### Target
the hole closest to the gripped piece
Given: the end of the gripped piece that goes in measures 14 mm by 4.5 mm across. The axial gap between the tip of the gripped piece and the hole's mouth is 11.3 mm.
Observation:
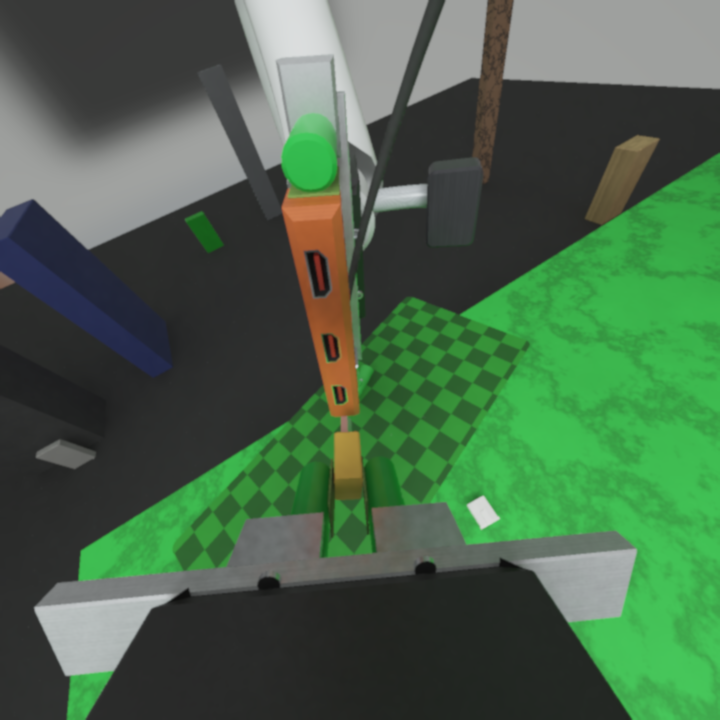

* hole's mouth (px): (340, 395)
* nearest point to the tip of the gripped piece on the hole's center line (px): (340, 417)
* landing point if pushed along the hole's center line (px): (345, 404)
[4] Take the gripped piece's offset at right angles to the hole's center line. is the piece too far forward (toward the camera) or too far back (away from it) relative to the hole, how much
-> too far back, 7.7 mm
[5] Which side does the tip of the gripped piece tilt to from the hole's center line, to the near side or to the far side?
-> far side
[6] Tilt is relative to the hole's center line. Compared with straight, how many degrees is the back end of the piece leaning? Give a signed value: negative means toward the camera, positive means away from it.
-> -8°
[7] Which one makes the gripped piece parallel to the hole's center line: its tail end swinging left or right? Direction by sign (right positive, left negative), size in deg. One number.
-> -1
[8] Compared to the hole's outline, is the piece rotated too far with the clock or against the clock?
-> with
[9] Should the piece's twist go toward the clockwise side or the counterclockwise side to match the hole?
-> counterclockwise
